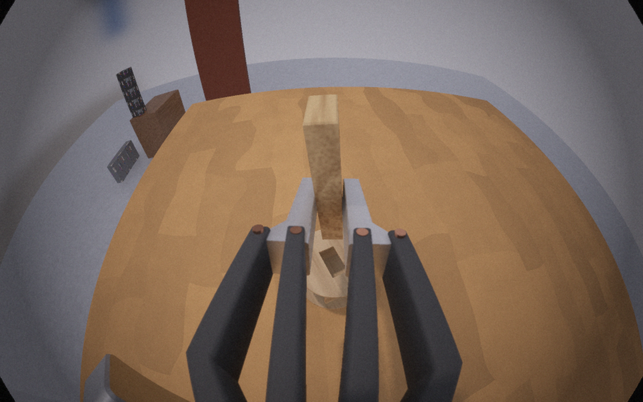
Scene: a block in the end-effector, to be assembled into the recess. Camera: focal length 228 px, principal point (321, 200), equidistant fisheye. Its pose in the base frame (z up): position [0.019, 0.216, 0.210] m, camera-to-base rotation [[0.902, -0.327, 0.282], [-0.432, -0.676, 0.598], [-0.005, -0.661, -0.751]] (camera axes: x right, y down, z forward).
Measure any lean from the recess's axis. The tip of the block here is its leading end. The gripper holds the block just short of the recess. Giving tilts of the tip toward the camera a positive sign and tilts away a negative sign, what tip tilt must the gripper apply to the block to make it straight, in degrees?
+3°
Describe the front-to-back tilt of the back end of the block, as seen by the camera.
Leaning toward the camera
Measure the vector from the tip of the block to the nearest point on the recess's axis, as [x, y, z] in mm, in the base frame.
[-1.8, -7.1, 0.0]
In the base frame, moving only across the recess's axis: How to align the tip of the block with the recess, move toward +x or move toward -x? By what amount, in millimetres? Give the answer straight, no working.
1.8 mm -x
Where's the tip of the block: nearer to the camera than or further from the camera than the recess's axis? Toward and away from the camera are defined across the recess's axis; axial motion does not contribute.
further
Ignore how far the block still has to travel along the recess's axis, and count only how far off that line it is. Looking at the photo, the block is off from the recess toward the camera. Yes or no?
No
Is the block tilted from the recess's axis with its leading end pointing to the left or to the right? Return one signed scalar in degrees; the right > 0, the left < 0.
5
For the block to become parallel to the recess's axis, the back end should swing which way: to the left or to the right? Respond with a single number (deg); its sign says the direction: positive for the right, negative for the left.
5
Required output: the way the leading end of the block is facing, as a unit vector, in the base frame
[0.09, 0.00, -1.00]
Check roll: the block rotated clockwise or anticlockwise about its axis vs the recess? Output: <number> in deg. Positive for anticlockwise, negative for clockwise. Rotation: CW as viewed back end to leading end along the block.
-28
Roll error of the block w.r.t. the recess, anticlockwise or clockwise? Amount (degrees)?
28° clockwise
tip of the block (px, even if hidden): (333, 223)
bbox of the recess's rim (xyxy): [318, 246, 348, 278]
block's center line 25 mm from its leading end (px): (330, 201)
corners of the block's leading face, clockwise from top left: (324, 209), (341, 209), (341, 239), (323, 239)
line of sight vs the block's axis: 33°
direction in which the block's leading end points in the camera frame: [0.09, 0.63, 0.77]
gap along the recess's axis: 44.4 mm
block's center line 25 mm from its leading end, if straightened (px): (334, 199)
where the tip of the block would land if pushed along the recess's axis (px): (331, 254)
